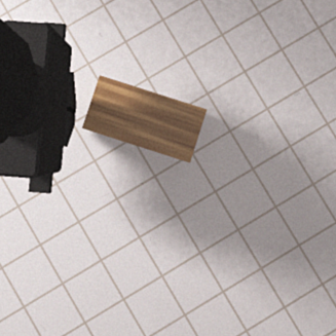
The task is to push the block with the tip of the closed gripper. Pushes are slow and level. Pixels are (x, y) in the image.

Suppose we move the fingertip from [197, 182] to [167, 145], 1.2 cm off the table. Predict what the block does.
It slides, and turns counterclockwise by about 20° (seen from above).
